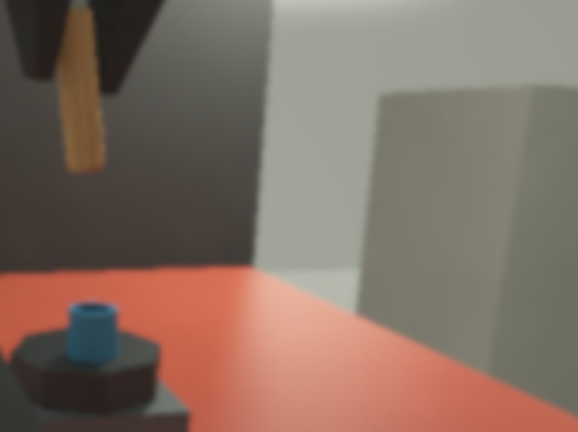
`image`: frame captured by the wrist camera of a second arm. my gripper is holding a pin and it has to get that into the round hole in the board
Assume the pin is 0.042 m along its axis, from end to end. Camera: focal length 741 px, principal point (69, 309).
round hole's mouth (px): (93, 307)
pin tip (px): (86, 168)
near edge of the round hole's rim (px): (93, 312)
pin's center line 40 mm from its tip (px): (71, 17)
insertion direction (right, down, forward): [-0.01, 0.97, 0.25]
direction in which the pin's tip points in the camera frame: [0.11, 0.91, 0.39]
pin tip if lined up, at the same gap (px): (95, 165)
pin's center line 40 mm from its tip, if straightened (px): (89, 17)
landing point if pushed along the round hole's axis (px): (84, 320)
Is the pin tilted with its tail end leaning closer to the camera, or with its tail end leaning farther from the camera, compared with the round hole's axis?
closer
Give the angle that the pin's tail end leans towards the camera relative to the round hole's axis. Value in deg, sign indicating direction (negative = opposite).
9.0
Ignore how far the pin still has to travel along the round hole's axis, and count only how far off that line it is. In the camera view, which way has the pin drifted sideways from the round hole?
To the left
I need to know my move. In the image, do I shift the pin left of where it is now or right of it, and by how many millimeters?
Right of it, 2.6 mm
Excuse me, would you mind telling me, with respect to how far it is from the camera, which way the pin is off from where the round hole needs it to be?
Too near the camera
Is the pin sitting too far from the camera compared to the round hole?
No
